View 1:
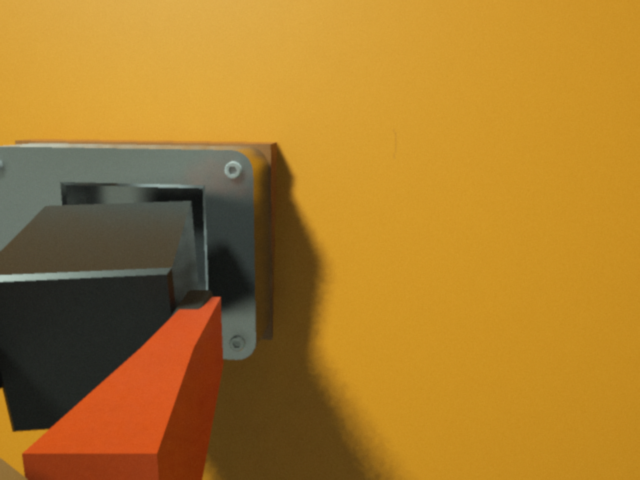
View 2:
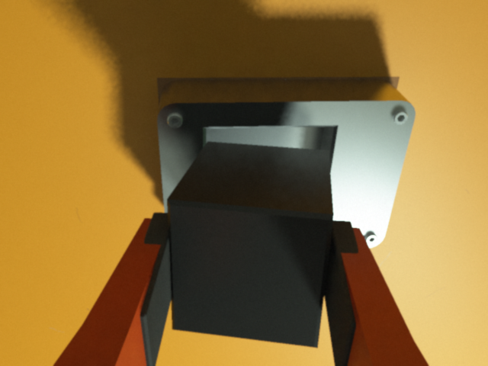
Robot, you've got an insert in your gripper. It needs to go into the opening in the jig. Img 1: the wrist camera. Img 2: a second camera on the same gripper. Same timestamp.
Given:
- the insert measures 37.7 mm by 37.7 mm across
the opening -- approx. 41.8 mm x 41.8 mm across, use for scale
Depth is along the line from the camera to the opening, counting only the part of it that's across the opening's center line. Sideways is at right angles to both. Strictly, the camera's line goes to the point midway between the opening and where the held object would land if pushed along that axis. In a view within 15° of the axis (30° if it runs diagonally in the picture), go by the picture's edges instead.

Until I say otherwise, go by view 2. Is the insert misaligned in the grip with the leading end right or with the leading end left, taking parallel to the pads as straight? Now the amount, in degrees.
right, 6°
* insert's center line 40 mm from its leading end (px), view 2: (248, 266)
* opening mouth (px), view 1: (135, 257)
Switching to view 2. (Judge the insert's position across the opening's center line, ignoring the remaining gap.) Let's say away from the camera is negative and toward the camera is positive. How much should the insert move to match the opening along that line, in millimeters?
-1 mm
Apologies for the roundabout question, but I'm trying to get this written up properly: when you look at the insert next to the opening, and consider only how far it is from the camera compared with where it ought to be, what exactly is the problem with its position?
It's too close to the camera
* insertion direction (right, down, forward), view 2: [-0.10, -0.55, 0.83]
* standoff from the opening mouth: 10 mm
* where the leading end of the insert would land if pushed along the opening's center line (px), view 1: (143, 258)
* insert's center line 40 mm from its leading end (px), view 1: (94, 342)
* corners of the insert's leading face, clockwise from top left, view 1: (51, 208), (188, 203), (198, 319), (71, 326)
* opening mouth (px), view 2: (267, 183)
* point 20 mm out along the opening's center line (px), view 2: (276, 218)
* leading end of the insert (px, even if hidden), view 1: (128, 266)
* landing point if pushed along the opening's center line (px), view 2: (260, 183)
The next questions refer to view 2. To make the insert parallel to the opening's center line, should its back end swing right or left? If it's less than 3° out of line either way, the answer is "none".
right
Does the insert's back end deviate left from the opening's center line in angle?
yes
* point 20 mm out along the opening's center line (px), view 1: (102, 275)
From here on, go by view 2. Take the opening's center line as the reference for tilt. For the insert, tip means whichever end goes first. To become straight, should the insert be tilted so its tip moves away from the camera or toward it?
It should be tilted so its tip moves toward the camera.
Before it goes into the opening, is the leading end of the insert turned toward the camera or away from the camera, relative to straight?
away
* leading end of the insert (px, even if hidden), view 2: (264, 199)
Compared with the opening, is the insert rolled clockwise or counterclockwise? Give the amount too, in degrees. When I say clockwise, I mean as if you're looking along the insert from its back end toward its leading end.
0°
